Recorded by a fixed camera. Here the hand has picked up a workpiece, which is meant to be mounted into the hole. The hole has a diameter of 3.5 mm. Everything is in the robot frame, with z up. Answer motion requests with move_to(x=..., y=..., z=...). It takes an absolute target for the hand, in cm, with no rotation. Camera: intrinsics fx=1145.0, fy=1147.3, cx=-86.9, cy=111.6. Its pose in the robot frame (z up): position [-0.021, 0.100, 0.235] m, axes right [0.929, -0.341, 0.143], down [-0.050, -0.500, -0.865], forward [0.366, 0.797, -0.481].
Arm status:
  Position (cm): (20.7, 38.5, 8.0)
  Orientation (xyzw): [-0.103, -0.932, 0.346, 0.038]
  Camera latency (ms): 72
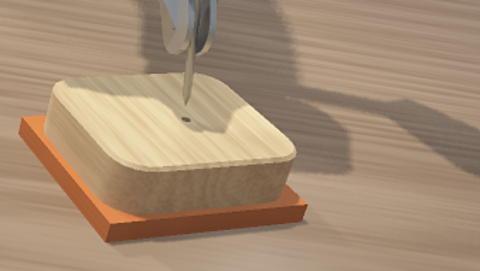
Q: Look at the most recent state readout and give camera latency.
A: 72 ms

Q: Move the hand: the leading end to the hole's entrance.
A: move_to(x=20.6, y=38.2, z=7.6)

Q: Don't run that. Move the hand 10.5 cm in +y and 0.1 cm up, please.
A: move_to(x=20.7, y=49.0, z=8.1)
